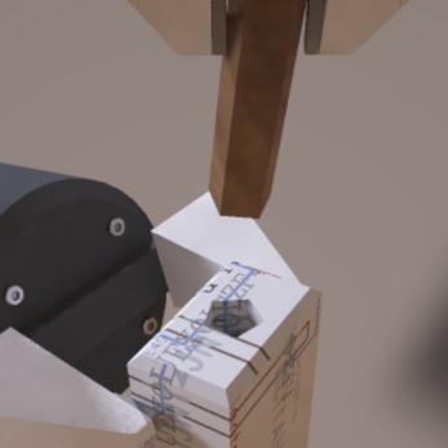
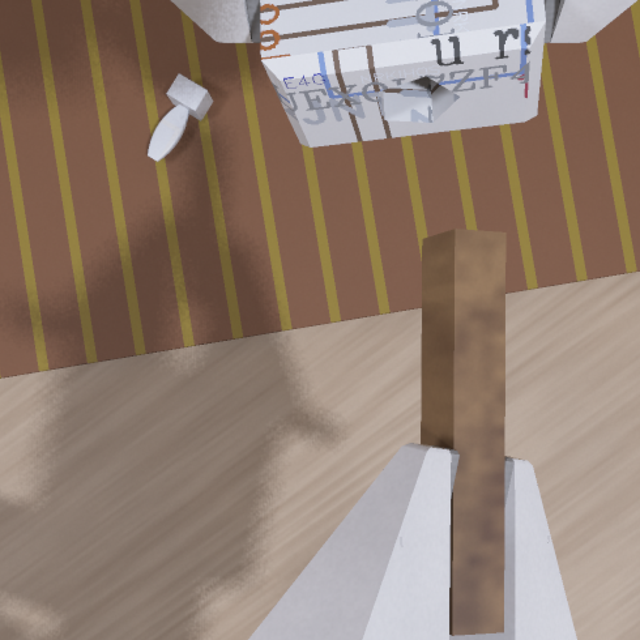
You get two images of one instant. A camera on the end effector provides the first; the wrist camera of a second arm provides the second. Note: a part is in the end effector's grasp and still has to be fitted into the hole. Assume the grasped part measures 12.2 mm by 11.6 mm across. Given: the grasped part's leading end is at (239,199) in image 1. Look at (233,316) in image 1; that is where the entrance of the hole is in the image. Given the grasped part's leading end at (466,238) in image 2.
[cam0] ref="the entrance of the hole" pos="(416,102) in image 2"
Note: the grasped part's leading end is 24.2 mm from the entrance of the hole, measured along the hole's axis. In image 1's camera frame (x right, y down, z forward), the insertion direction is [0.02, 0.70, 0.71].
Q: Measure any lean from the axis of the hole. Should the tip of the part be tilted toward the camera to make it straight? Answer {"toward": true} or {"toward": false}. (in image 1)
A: {"toward": true}

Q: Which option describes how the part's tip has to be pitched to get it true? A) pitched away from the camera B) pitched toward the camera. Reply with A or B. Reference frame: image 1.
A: B

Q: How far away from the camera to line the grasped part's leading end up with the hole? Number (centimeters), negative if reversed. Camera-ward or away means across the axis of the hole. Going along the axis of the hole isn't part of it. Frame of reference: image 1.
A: -0.7

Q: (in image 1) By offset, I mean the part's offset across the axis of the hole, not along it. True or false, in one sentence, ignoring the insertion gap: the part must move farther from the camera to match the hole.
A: False, it must not move farther from the camera.

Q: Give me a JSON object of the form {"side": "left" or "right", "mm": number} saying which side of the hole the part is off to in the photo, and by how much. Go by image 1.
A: {"side": "right", "mm": 1}

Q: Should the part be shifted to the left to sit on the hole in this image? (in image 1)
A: Yes

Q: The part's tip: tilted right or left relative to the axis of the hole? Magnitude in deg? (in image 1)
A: Left, 6°

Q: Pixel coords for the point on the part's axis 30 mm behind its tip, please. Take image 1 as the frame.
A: (260,56)

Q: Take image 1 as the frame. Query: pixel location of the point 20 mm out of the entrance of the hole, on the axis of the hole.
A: (233,236)

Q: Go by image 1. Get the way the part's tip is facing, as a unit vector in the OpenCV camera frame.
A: [-0.09, 0.58, 0.81]

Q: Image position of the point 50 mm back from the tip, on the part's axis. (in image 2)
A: (464,586)

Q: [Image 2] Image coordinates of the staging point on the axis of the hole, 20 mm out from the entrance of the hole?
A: (423,222)

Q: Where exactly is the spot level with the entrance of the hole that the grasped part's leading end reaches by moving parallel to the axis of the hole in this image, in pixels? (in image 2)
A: (456,88)

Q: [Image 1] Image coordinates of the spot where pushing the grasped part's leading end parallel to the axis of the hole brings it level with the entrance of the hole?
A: (239,297)
